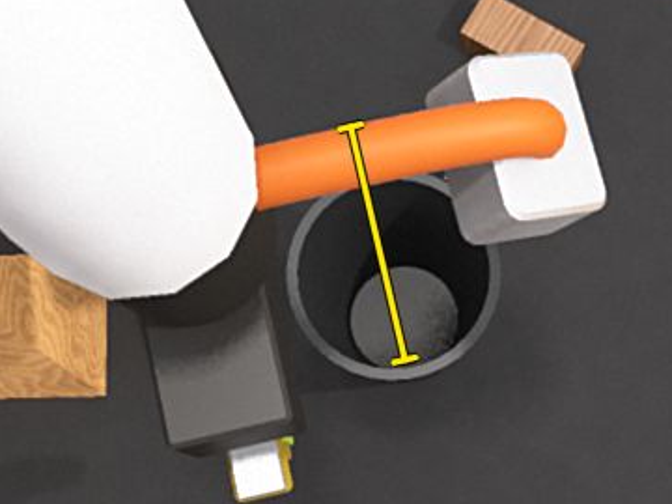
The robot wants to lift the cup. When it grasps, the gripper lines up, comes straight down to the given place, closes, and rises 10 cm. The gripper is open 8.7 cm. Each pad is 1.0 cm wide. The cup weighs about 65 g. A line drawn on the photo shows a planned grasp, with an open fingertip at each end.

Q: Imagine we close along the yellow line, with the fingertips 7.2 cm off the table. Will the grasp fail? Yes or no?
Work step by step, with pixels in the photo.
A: Open fingertips: [350, 126] and [404, 359]
Way in: a finger hits the cup at [420, 365].
Answer: Yes
